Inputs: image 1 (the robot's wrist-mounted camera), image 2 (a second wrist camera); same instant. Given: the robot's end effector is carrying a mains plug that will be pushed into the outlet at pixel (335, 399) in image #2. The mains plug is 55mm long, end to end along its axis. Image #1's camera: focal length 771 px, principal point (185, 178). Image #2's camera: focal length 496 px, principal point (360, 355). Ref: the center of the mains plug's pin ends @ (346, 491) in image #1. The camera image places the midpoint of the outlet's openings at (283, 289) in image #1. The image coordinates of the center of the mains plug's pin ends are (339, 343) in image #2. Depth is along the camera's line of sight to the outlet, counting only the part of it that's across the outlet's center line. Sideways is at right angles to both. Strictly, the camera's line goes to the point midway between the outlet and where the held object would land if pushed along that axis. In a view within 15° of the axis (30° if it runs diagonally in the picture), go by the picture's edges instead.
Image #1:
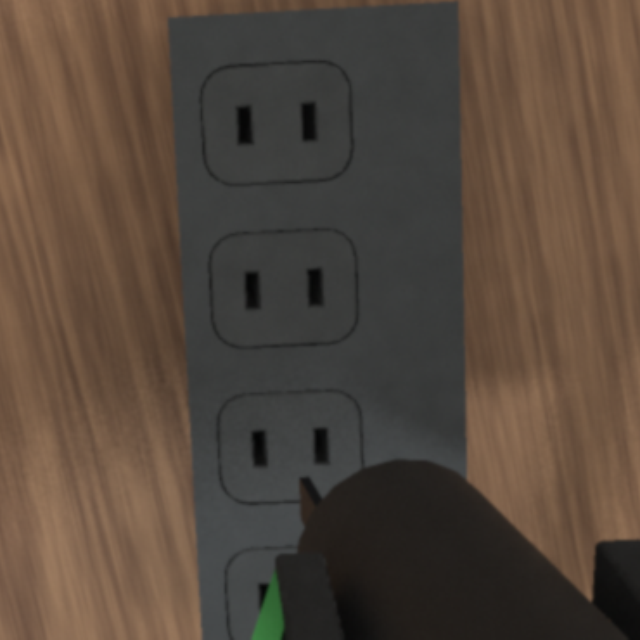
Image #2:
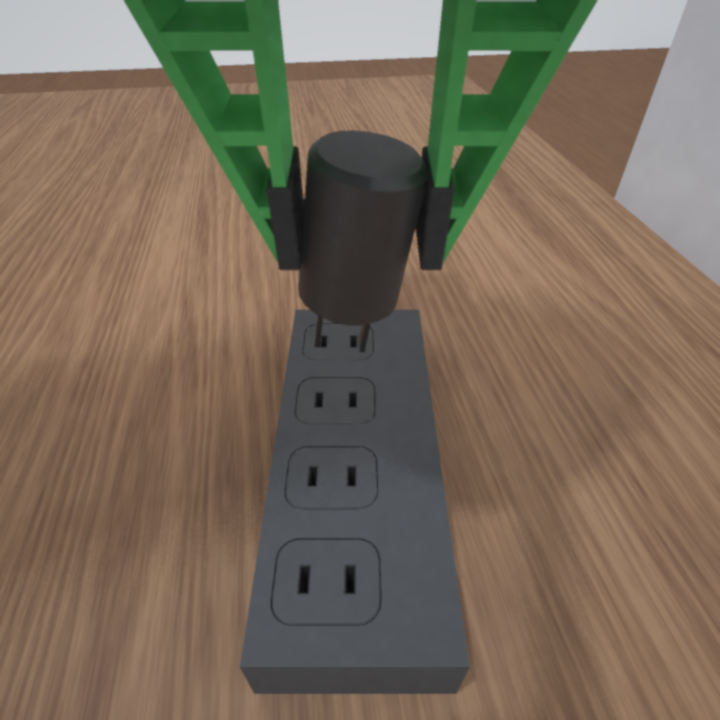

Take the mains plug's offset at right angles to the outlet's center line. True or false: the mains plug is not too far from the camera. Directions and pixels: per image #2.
True

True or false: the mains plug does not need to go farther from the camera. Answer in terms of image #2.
False

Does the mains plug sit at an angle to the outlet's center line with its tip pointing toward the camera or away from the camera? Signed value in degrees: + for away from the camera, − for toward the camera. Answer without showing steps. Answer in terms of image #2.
1

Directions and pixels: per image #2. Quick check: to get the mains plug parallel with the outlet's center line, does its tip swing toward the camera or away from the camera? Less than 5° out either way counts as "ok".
ok

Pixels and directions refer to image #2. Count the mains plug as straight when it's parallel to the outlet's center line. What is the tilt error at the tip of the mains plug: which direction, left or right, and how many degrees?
Left, 8°

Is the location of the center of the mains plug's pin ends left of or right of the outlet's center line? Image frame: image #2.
Right
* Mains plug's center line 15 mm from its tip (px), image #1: (386, 550)
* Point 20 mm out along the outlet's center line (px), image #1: (296, 316)
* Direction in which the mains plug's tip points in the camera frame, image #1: [-0.13, -0.10, 0.99]
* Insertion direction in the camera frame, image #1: [0.02, -0.10, 1.00]
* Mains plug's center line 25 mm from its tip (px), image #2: (351, 270)
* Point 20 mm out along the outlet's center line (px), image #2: (333, 361)
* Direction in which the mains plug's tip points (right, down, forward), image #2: [-0.14, 0.72, 0.68]
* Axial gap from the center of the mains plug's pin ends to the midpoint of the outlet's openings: 45.2 mm
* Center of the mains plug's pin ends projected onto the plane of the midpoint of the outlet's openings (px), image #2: (343, 440)
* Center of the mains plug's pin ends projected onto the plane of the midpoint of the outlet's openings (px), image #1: (304, 380)
